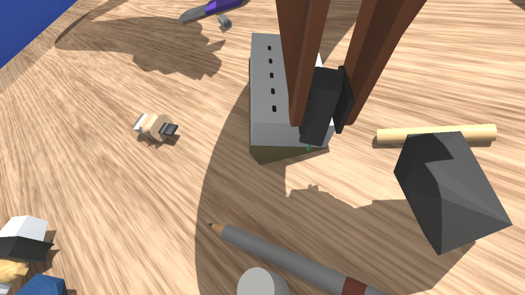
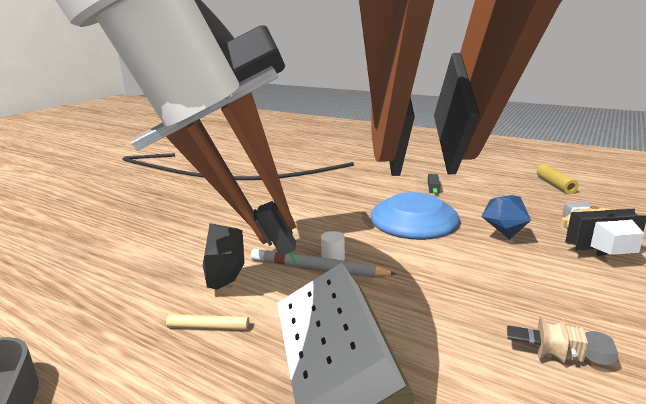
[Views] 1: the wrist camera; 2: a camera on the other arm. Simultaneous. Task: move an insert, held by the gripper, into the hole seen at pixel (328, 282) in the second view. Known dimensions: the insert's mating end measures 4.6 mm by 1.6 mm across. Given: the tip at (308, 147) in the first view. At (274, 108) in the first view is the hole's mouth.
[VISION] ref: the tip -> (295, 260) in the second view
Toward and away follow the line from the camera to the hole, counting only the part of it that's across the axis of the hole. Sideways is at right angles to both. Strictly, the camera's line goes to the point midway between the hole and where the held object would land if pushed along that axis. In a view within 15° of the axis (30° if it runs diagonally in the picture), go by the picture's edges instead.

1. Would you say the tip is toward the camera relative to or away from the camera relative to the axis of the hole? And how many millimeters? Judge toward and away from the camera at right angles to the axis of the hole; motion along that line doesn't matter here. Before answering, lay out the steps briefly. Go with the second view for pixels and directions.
The second view: tip at (295, 260), hole at (328, 282)
The first view: tip at (308, 147), hole at (274, 108)
Let g be the gap along the axis, d the offset away from the second view's camera, and s the offset to the right in the second view
s ≈ -9.2 mm
In the second view it looks 25.3 mm out along the axis: 0.83 g + 0.55 d + 0.01 s = 25.3
In the first view it looks -16.1 mm out along the axis: 0.69 g - 0.67 d - 0.26 s = -16.1
Solving: g = 7.3 mm, d = 35.1 mm
=> Away, 35.1 mm

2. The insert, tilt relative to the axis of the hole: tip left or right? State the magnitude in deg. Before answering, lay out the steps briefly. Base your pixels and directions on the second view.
Tip at (295, 260)
30 mm back along its center line: (275, 226)
If it were straight, that would be at (272, 228)
The difference has a component of 4.2 px right
At about 1.51 px/mm, that's 4.2 / 1.51 = 2.8 mm
Its rear end leans asin(2.8 / 30) = 5° that way, so its tip points left
=> Left, 5°

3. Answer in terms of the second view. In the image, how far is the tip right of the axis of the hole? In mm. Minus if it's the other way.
-9.2
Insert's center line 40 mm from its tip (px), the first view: (324, 90)
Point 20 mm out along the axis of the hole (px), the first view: (279, 83)
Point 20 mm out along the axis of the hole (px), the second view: (312, 259)
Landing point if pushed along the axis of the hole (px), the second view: (301, 268)
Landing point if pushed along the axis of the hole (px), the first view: (305, 155)
